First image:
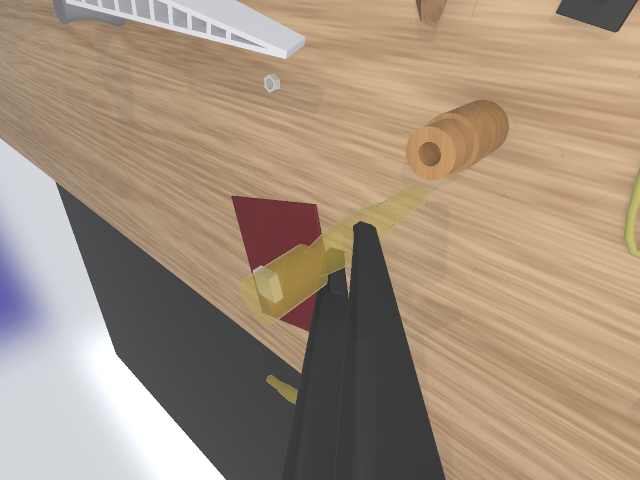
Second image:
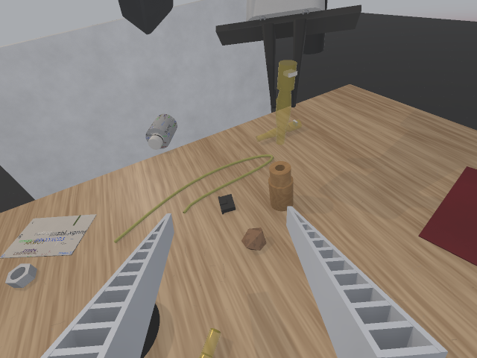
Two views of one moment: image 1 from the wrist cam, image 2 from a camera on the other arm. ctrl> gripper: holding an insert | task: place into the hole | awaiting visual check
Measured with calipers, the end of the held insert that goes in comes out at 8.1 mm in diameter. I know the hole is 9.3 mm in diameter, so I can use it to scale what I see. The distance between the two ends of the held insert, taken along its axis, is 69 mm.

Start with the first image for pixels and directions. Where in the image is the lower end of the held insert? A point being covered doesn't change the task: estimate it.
[417, 194]
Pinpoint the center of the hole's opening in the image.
[429, 154]
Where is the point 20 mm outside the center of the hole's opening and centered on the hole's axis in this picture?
[401, 168]
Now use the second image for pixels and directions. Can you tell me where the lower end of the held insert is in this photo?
[280, 142]
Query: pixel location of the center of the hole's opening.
[280, 167]
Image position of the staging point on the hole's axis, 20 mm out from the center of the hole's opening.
[279, 150]
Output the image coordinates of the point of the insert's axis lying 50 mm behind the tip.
[285, 88]
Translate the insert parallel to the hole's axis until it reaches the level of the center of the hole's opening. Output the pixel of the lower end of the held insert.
[281, 161]
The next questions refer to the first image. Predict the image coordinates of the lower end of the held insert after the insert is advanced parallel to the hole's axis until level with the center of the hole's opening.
[445, 176]
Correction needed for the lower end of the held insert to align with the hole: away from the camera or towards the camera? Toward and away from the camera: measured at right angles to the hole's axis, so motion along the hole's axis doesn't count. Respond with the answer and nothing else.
Away
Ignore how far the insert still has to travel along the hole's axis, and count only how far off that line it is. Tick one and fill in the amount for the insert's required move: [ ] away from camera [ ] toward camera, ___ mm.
Away from camera, 1 mm
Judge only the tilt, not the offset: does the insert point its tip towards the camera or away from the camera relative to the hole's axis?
Towards
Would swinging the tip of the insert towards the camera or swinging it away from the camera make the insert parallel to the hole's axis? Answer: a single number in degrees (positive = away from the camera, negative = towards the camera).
7
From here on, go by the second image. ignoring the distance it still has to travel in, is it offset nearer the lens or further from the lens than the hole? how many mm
further from the lens, 10 mm
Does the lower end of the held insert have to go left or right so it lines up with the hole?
Left
